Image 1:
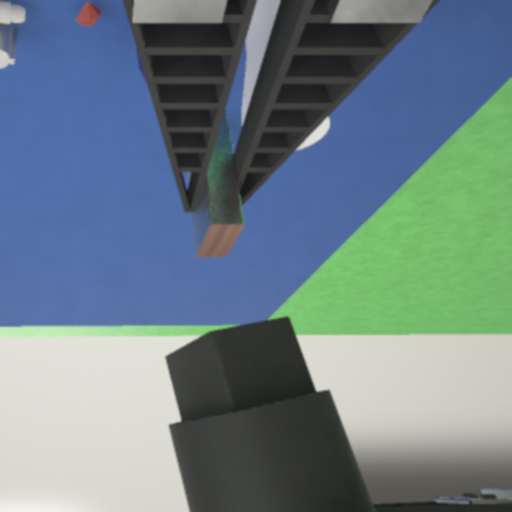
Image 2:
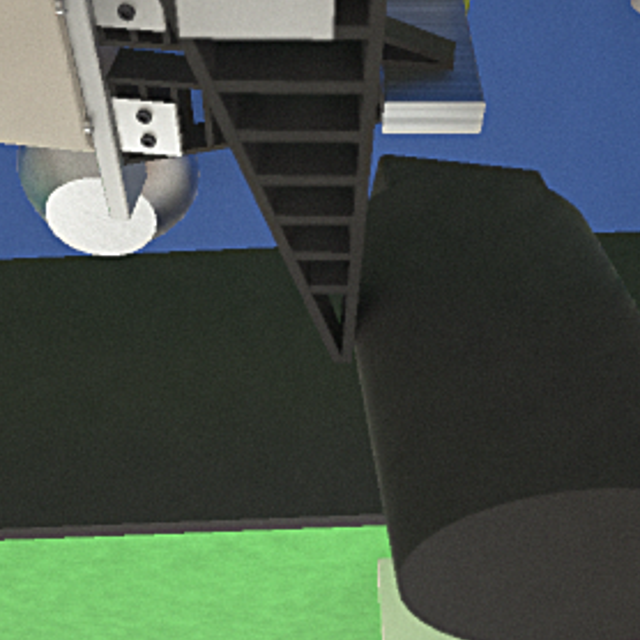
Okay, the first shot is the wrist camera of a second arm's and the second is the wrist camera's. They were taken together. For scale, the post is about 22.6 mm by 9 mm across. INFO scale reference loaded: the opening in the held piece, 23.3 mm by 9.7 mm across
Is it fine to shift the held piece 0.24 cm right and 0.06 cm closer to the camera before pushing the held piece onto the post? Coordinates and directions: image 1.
Not yet. Swing the held piece's back end 10° left and 7° closer to the camera, pivoting on its leading end. Turn it 10° counterclockwise, as seen from its back end. Then make that move, and guide it straight on.

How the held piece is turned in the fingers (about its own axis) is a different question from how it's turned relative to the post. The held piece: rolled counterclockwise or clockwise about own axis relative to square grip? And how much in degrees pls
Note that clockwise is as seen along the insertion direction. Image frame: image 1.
8° clockwise

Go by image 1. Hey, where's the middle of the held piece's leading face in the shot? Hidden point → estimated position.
(221, 337)

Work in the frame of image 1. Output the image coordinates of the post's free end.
(218, 241)

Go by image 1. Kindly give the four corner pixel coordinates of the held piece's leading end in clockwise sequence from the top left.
(163, 356), (209, 331), (291, 315), (230, 343)

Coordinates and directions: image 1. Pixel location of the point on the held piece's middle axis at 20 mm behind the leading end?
(247, 422)

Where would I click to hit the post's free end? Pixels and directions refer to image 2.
(433, 118)

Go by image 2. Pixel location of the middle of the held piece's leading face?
(449, 204)

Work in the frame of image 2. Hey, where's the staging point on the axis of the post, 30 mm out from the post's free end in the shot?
(446, 211)

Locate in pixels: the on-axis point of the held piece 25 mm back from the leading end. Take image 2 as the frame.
(476, 275)

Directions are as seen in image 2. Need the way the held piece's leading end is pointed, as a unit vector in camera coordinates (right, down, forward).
[-0.08, -0.61, 0.79]

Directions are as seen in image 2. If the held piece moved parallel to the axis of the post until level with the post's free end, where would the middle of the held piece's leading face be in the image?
(437, 125)

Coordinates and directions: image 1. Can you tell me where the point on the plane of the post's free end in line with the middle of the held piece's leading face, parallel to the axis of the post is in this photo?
(209, 243)

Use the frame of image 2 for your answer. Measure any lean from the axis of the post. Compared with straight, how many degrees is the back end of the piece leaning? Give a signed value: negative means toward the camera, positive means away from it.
-11°

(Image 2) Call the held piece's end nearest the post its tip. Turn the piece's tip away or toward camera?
toward
